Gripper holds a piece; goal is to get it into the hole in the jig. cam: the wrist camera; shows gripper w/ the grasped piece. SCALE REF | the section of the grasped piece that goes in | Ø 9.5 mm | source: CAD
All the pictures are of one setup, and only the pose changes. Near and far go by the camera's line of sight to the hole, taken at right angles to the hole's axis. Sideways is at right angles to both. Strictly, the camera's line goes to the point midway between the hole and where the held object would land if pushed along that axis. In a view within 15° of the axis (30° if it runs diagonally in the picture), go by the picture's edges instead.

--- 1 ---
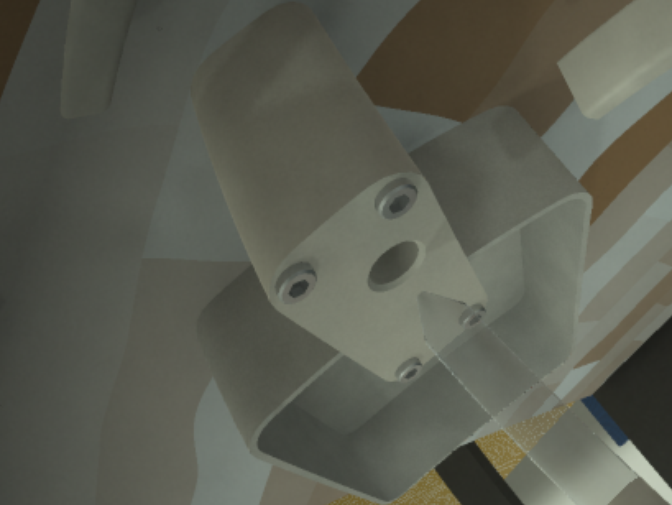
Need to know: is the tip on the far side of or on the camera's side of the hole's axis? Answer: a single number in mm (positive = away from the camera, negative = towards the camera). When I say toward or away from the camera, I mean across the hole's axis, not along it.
2
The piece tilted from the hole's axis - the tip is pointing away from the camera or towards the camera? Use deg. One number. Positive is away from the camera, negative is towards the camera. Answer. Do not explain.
10
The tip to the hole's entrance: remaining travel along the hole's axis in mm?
7 mm

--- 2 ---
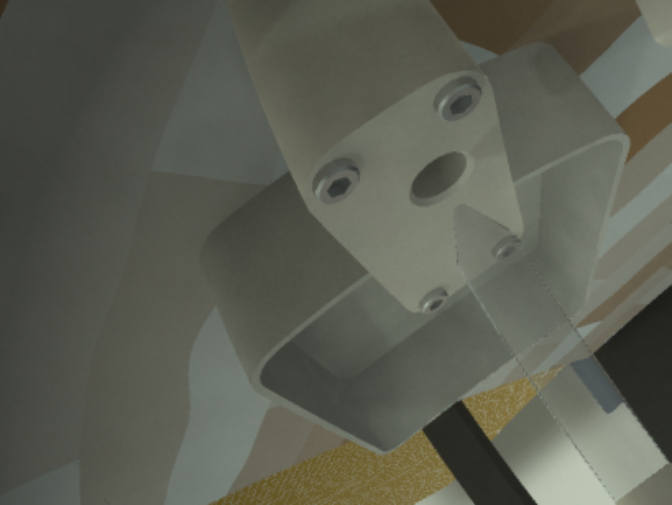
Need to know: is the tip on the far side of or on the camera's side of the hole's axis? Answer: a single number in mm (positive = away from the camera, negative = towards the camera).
-2
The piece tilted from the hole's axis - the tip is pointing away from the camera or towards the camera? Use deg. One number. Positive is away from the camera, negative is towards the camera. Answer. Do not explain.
2
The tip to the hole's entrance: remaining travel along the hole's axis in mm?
8 mm

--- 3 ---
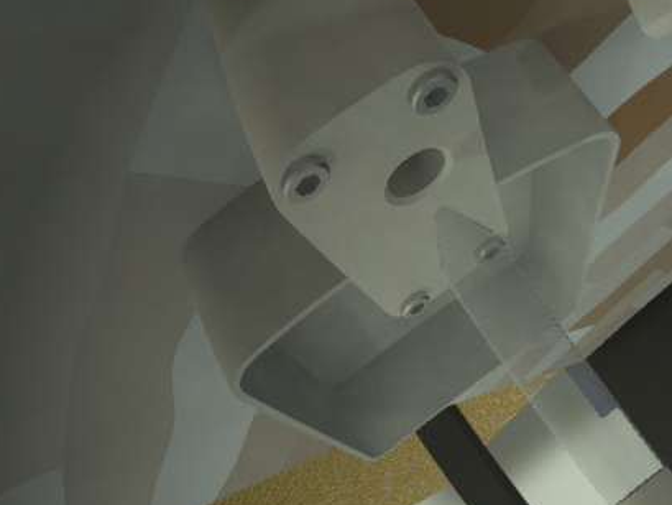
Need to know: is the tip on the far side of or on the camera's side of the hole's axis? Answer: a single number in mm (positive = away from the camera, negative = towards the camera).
0
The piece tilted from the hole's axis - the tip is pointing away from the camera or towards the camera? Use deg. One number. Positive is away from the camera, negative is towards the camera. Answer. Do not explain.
0
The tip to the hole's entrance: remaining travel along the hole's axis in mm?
8 mm
